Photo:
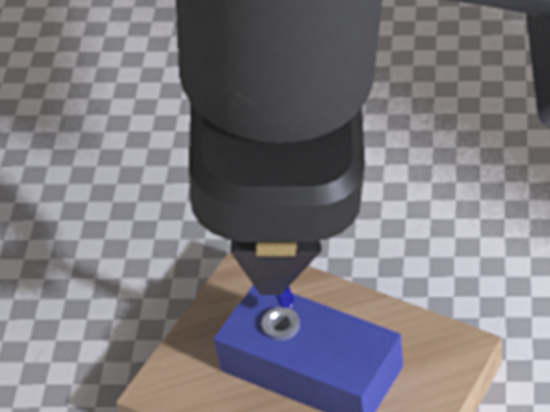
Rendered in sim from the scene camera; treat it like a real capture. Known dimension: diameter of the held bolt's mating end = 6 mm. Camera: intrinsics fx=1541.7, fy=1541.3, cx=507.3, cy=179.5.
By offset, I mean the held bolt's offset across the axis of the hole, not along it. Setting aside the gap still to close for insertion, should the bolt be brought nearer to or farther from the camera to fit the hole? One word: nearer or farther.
nearer
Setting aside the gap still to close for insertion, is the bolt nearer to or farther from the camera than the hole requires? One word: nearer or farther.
farther
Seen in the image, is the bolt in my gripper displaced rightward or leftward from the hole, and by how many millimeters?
Rightward, 3.3 mm
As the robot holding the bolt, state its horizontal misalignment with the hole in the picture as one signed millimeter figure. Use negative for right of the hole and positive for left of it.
-3.3 mm
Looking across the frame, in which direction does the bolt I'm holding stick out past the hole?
To the right.
